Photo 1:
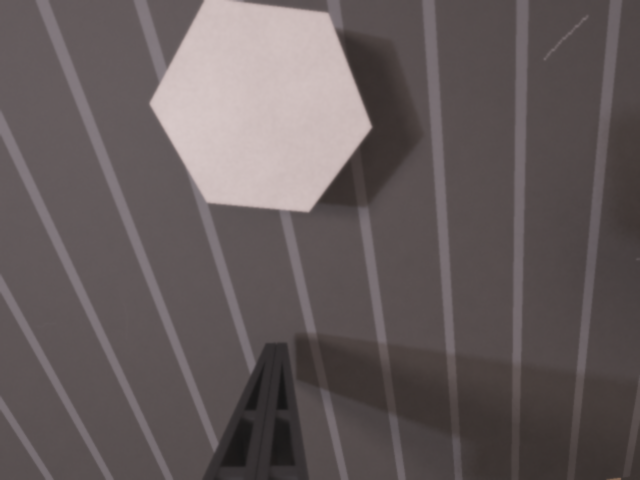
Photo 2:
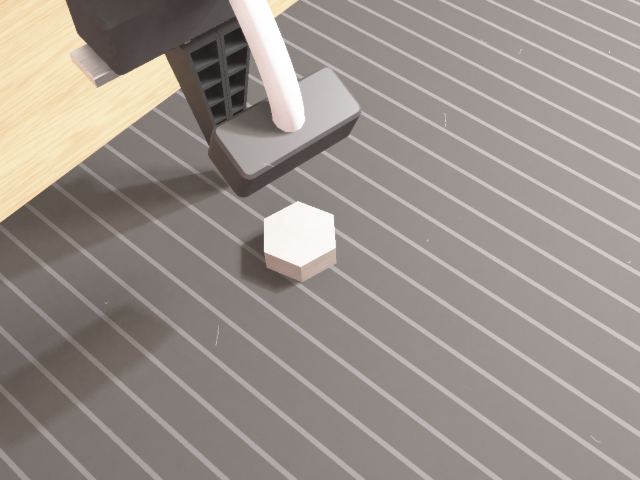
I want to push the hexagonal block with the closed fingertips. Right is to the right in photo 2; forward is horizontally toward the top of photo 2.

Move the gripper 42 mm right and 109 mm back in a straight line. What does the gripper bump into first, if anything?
The hexagonal block
